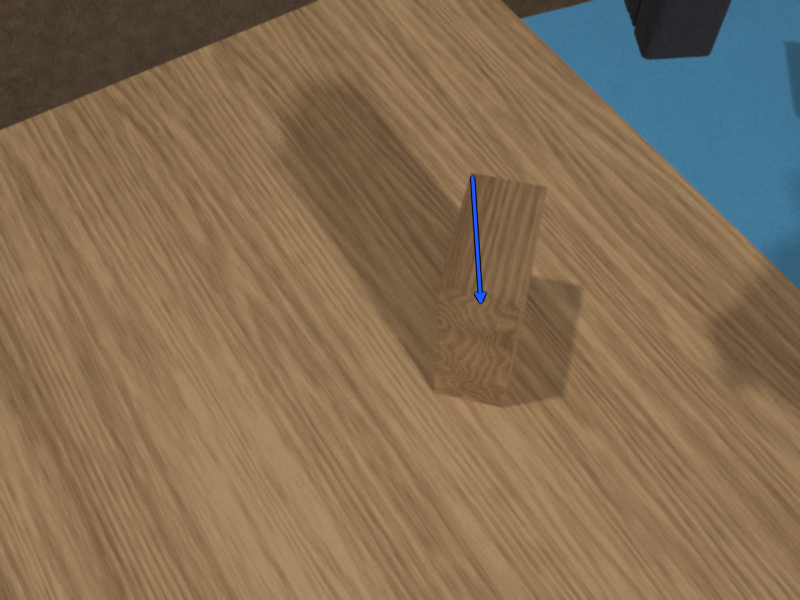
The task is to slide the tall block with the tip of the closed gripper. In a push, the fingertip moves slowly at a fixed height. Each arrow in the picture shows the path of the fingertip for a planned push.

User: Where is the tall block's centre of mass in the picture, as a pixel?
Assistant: [487, 295]
